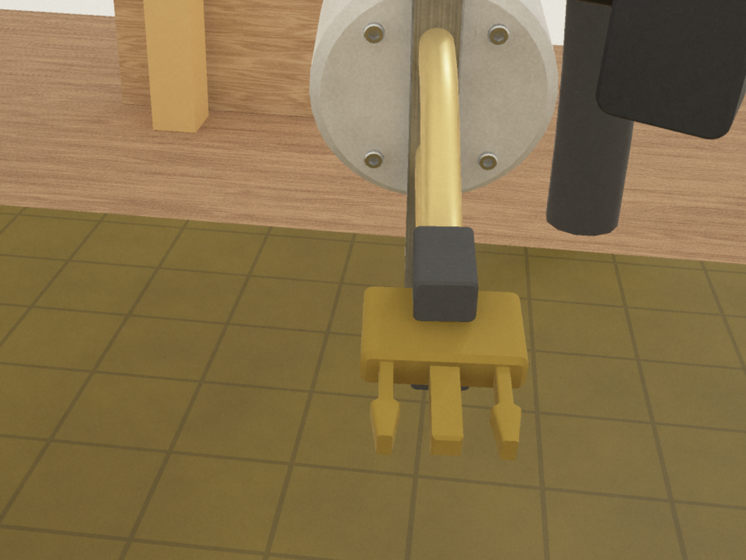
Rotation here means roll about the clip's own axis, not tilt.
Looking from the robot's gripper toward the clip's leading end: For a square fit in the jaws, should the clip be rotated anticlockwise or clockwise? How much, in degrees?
1.8 degrees clockwise
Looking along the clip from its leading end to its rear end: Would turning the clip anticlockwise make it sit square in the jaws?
yes
